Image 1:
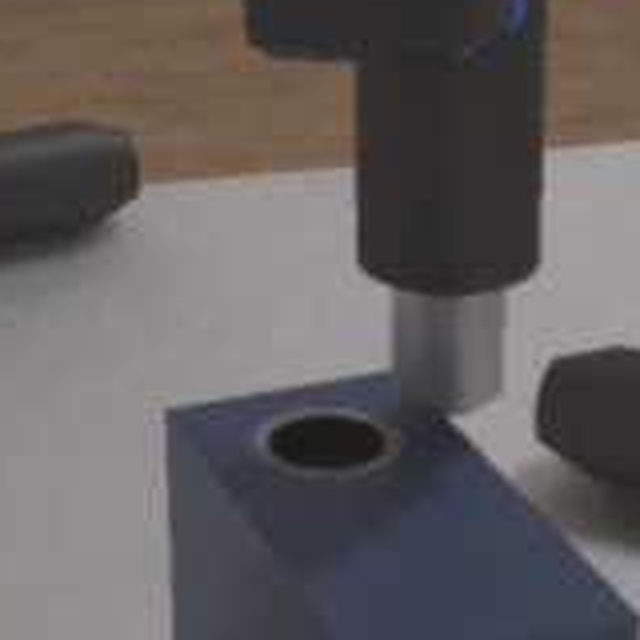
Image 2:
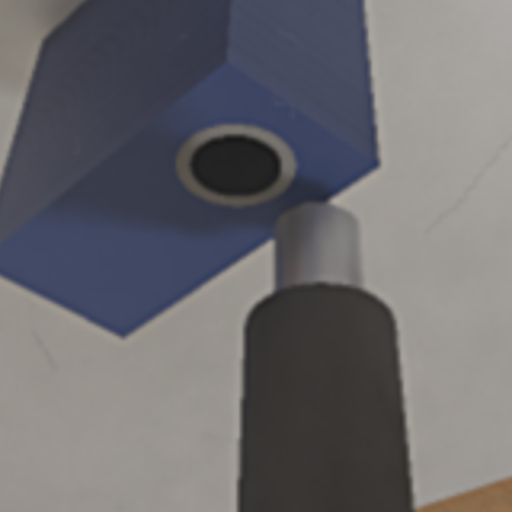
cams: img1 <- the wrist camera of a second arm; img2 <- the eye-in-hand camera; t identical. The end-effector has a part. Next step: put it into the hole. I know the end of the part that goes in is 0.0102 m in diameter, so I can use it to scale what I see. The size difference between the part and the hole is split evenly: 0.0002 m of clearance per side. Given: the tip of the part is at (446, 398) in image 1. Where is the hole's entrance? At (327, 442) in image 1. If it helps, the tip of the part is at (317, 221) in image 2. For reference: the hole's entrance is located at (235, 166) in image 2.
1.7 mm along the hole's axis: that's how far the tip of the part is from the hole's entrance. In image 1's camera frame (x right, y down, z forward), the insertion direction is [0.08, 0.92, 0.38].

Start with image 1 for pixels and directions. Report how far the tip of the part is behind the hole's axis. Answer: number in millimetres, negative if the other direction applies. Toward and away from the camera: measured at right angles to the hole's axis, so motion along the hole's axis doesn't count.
5.6
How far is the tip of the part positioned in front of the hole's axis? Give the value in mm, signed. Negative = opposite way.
-5.6
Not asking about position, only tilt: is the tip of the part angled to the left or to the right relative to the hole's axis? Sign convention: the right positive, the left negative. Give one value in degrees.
0
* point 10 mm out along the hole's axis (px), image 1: (326, 342)
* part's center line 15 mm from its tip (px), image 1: (447, 247)
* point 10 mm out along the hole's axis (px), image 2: (231, 238)
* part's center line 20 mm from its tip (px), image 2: (321, 382)
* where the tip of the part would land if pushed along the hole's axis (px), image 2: (316, 209)
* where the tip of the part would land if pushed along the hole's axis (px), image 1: (446, 415)
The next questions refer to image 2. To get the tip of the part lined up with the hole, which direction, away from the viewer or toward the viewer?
toward
